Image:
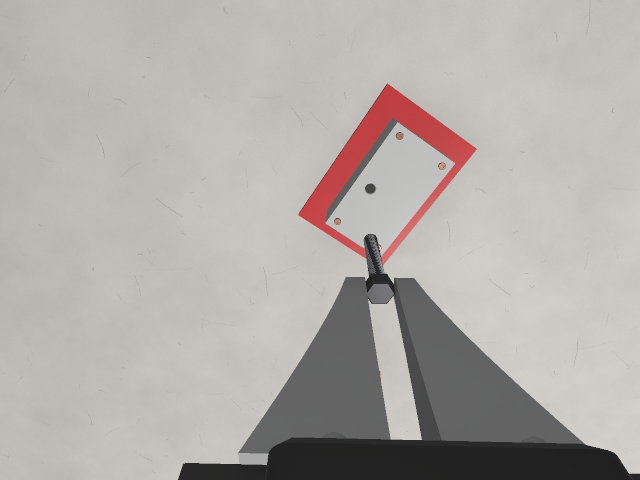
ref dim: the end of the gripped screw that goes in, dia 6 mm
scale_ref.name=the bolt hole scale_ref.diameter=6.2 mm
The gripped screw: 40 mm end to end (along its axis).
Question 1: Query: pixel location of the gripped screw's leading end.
(370, 239)
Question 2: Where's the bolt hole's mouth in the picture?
(370, 188)
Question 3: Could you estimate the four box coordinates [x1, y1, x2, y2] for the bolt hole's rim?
[365, 183, 375, 193]
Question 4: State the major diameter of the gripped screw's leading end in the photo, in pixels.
14
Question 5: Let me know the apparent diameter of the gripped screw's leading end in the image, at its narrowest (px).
12
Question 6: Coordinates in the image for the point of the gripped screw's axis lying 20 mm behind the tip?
(374, 264)
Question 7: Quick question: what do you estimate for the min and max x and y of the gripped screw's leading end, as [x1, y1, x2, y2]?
[363, 233, 377, 245]
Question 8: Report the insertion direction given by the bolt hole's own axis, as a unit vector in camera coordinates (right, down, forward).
[0.05, -0.36, 0.93]
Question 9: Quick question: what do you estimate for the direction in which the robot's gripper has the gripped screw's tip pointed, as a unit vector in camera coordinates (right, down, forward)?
[0.02, -0.47, 0.88]
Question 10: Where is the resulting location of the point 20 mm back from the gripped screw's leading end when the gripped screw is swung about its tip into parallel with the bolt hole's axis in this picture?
(373, 258)
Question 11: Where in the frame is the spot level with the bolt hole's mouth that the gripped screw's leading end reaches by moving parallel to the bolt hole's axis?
(362, 190)
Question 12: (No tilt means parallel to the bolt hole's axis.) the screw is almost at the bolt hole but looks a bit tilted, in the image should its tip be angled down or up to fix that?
its tip should be angled down.
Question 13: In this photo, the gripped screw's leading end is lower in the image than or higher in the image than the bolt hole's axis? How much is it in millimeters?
1.2 mm lower
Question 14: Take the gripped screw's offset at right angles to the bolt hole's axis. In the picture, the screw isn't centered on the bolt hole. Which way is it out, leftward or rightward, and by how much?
Leftward, 4.6 mm
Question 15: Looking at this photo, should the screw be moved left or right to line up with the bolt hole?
It should be moved right.
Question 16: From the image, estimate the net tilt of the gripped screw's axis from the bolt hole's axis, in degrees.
7
